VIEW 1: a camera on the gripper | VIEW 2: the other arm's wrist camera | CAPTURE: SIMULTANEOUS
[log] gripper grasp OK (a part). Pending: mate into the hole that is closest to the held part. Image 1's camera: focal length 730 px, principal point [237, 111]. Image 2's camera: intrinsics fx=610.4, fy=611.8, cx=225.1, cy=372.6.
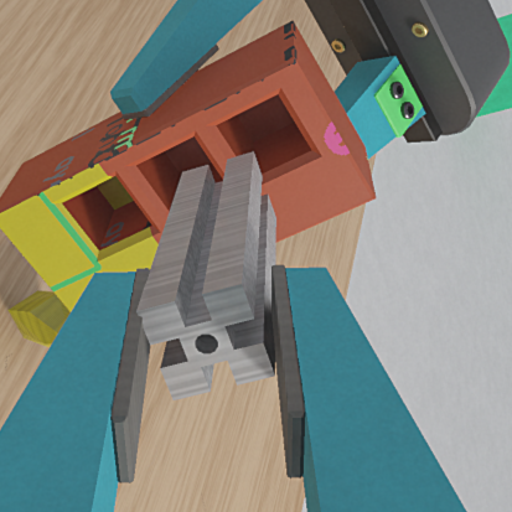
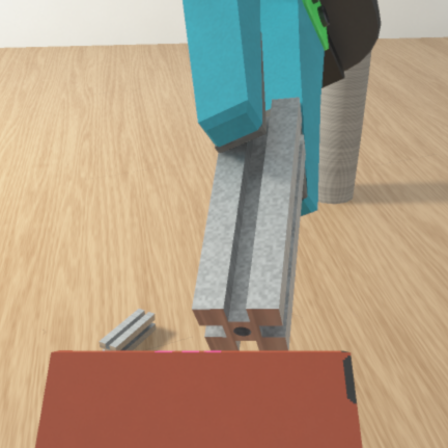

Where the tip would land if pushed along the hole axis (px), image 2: [244, 421]
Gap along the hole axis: 17.7 mm
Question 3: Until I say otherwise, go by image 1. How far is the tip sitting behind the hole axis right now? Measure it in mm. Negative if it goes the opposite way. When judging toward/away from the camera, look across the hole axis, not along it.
3.6
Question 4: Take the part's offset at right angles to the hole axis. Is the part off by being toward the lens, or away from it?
Away from the lens, 3.6 mm.
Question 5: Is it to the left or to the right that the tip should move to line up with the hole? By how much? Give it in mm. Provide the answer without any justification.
Right, 6.2 mm
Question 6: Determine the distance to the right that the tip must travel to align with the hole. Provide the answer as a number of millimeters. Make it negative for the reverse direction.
6.2
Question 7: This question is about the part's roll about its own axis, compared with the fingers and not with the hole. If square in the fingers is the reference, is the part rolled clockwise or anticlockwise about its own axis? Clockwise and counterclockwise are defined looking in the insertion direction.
Anticlockwise
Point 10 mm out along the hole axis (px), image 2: [240, 346]
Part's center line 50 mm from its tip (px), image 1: [206, 343]
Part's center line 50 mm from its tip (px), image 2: [267, 129]
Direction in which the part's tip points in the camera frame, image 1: [0.05, -0.30, 0.95]
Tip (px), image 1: [229, 195]
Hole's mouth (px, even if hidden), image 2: [241, 400]
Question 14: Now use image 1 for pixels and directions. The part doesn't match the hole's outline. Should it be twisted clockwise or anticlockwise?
anticlockwise
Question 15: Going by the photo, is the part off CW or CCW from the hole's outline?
It's off 12° CW.
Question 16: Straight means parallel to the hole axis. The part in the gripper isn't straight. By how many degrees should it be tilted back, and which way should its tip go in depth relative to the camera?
8°, tip toward the camera
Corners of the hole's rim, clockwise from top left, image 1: [215, 128], [277, 97], [312, 153], [250, 182]
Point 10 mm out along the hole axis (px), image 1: [262, 163]
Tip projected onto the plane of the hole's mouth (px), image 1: [234, 152]
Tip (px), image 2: [242, 331]
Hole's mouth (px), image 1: [263, 141]
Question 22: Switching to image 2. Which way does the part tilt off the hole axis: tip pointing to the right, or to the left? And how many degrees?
Left, 7°
